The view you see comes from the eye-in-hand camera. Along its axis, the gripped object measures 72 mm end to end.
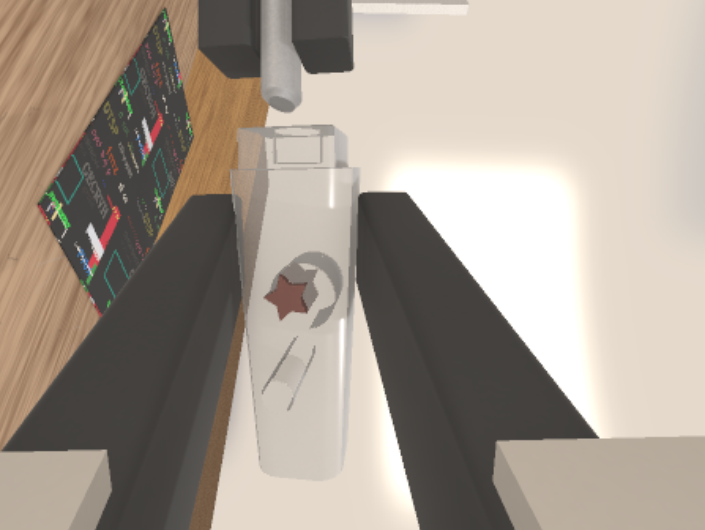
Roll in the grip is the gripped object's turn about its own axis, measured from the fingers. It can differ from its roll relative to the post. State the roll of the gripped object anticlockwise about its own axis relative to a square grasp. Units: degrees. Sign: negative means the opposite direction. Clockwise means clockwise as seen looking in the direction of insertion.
11
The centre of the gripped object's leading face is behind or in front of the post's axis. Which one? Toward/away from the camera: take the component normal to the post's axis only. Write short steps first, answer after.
Leading end at [298, 132], post at [282, 105]
Gap along the axis ≈ 7.3 mm
Pushed straight on, it lands at [297, 100]
Its miss has a component of 4.1 px toward the viewer
Scale that way ≈ 1.09 px/mm
Offset = 4.1 / 1.09 = 3.8 mm
Answer: in front
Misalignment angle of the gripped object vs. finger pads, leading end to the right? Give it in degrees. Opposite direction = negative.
0
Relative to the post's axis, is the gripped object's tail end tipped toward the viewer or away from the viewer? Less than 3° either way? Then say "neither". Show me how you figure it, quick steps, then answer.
Leading end at [298, 132]
50 mm back along its center line: [303, 352]
If it were straight, that would be at [301, 361]
The difference has a component of 6.6 px away from the viewer
At about 1.22 px/mm, that's 6.6 / 1.22 = 5.4 mm
Its tail end leans asin(5.4 / 50) = 6° that way, so its leading end points toward the viewer
Answer: away
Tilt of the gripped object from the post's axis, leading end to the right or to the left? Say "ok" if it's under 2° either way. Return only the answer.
ok
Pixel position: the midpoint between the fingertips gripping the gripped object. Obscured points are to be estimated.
[300, 241]
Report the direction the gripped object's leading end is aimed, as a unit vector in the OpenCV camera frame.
[-0.02, -1.00, 0.02]
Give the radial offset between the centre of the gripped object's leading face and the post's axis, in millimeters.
5.2 mm
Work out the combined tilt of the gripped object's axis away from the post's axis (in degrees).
6°
